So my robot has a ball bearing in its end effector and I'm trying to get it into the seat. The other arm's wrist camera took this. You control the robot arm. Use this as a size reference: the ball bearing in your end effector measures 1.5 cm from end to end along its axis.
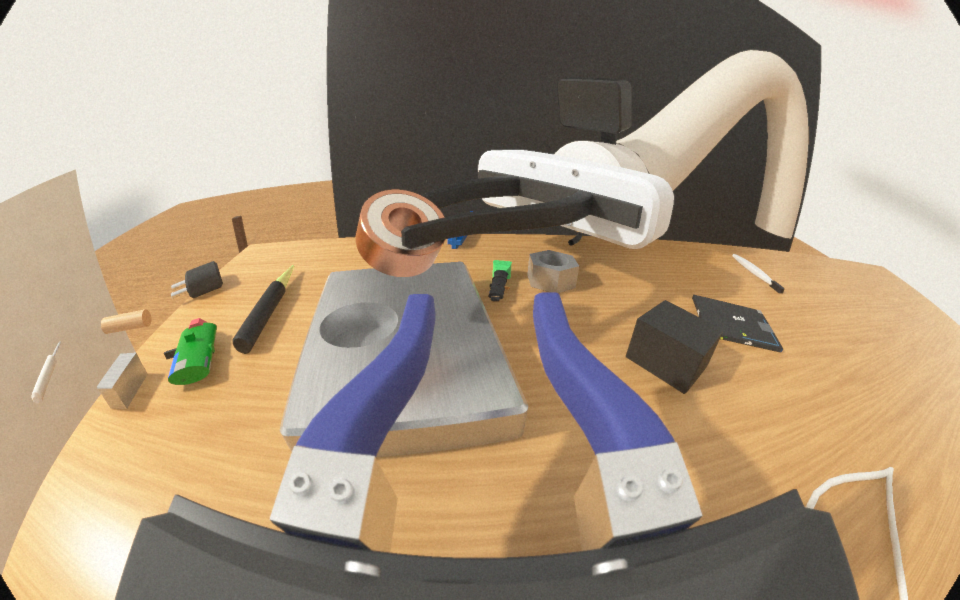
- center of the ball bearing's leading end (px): (397, 242)
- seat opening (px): (358, 322)
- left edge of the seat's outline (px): (319, 328)
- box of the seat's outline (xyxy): [319, 302, 397, 347]
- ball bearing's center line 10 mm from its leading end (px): (402, 227)
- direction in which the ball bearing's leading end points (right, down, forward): [-0.41, 0.51, 0.76]
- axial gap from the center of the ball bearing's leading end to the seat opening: 37 mm
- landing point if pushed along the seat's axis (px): (403, 310)
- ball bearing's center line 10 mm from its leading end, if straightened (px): (395, 221)
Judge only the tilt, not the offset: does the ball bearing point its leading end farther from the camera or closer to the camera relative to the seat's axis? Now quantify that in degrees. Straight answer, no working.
31° farther
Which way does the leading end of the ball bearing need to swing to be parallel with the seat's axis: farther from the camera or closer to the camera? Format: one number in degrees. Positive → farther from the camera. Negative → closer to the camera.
-31
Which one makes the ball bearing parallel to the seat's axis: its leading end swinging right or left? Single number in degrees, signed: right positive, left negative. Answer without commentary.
14
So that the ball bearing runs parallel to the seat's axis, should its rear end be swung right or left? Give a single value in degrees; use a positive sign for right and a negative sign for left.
-14
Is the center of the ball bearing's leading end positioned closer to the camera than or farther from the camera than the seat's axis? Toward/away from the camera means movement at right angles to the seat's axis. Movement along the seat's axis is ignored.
farther
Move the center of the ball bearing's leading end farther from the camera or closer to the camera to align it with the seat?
closer
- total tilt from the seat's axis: 34°
